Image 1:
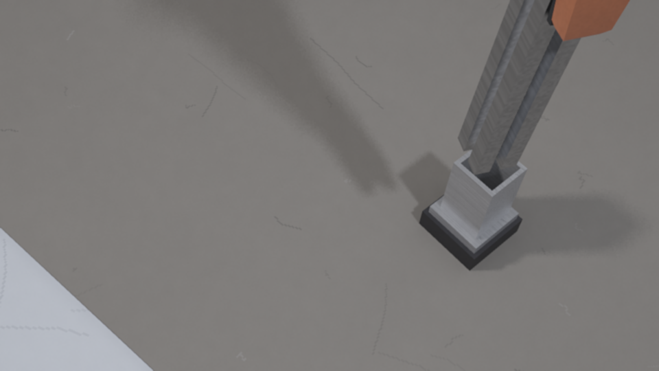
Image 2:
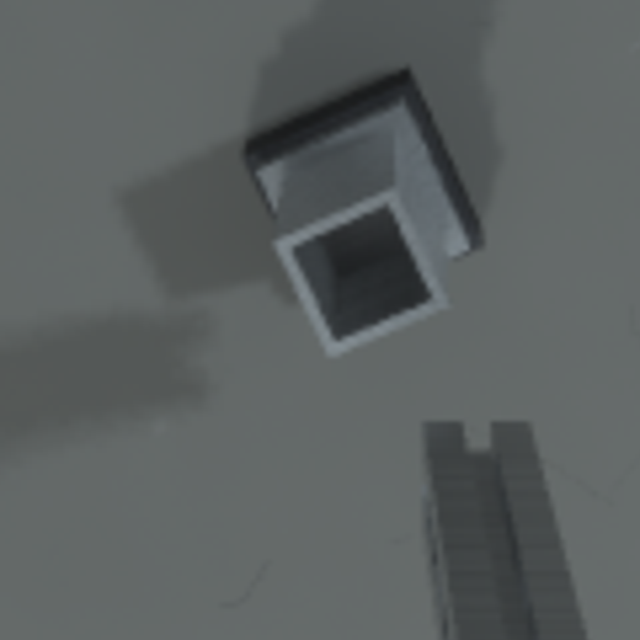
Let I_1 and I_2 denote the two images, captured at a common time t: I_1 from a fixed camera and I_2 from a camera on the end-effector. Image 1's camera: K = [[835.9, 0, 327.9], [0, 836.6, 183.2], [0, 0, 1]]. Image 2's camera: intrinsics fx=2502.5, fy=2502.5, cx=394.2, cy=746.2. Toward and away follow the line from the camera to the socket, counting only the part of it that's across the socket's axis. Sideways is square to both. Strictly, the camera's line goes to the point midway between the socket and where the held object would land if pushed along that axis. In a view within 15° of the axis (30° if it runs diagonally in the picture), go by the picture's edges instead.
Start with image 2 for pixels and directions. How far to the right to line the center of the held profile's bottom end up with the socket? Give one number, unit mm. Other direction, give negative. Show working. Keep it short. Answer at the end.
Leading end at [474, 472], socket at [361, 274]
Gap along the axis ≈ 24.1 mm
Pushed straight in, it lands at [468, 379]
Its miss has a component of 104.1 px to the right
Scale that way ≈ 9.89 px/mm
Offset = 104.1 / 9.89 = 10.5 mm
Final answer: -10.5

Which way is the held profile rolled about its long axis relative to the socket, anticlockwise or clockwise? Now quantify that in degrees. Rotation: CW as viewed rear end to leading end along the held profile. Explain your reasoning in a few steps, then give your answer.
Across its leading end, its midline runs from [421, 472] to [527, 471]
Matched to the socket, that would run from [426, 493] to [523, 450]
So it's rolled about 25° clockwise
Final answer: 25° clockwise

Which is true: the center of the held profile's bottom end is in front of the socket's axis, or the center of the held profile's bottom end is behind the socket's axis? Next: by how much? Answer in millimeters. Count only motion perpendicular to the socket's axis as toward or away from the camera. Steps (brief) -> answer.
Image 2: leading end at [474, 472], socket at [361, 274]
Image 1: leading end at [486, 152], socket at [490, 165]
Let g be the gap along the axis, d the offset away from image 2's camera, and s the offset to the right in image 2
s ≈ 10.5 mm
In image 2 it looks 17.8 mm out along the axis: 0.32 g + 0.95 d - 0.06 s = 17.8
In image 1 it looks 2.5 mm out along the axis: 0.61 g - 0.51 d - 0.6 s = 2.5
Solving: g = 23.9 mm, d = 11.3 mm
Final answer: 11.3 mm behind
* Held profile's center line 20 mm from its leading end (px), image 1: [511, 96]
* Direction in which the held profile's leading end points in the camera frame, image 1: [-0.09, 0.53, 0.85]
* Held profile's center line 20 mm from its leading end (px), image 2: [492, 557]
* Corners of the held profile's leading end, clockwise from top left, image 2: [422, 422], [529, 421], [526, 521], [420, 522]
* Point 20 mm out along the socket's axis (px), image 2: [359, 343]
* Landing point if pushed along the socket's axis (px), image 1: [466, 210]
